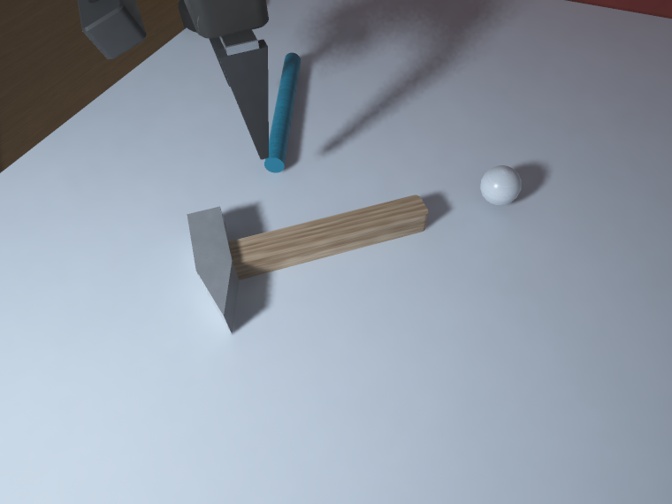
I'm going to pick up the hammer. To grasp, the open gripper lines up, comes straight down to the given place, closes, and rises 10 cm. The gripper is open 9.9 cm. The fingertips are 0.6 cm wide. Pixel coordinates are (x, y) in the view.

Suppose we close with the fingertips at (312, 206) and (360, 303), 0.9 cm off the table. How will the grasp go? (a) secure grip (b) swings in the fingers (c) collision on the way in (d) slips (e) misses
b
